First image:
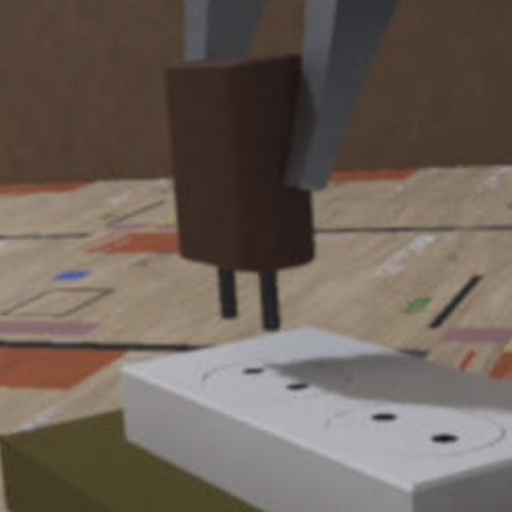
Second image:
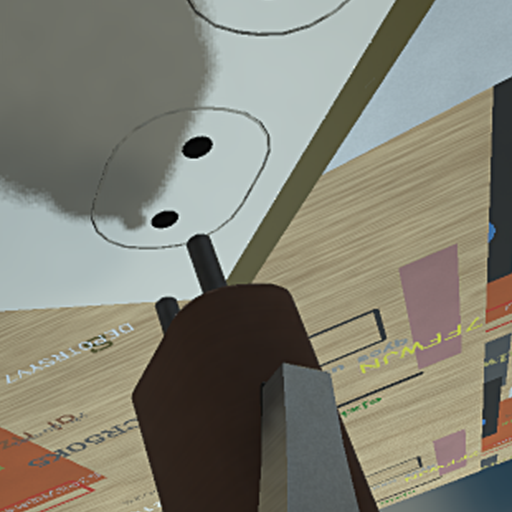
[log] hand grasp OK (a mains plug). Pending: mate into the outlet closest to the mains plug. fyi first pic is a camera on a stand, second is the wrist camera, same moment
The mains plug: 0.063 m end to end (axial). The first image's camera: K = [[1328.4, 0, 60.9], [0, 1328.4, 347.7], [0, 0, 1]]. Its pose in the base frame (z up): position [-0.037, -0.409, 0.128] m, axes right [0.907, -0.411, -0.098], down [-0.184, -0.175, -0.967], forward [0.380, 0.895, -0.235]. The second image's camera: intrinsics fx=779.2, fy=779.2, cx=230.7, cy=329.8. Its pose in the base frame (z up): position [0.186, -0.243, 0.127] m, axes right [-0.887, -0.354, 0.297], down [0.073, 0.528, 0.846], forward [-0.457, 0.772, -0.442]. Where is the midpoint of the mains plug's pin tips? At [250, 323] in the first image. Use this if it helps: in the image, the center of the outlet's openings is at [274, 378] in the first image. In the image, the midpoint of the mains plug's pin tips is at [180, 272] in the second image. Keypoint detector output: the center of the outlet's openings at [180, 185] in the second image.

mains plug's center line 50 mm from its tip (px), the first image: [234, 116]
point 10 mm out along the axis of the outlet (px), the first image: [272, 338]
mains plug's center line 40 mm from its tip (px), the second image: [249, 478]
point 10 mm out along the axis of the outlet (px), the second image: [195, 229]
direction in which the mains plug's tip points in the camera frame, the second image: [-0.30, -0.85, 0.44]
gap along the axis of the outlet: 11.8 mm
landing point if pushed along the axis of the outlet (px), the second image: [163, 220]
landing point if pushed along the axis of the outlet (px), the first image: [253, 370]

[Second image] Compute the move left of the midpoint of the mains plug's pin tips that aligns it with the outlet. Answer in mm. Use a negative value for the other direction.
-4.9

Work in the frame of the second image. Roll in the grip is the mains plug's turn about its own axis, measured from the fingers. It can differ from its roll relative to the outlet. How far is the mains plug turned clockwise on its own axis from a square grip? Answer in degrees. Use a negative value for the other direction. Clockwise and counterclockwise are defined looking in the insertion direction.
0

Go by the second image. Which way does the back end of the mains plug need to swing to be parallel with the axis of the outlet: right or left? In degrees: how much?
0°

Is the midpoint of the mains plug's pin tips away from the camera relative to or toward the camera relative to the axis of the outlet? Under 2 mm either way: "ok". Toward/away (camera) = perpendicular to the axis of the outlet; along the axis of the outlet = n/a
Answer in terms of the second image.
away

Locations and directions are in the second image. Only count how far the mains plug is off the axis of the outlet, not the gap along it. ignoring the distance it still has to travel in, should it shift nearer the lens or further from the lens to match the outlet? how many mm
nearer the lens, 8.4 mm

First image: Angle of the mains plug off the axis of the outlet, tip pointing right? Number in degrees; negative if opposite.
0

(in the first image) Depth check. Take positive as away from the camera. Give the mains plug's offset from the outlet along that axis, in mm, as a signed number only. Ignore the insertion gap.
+8.4
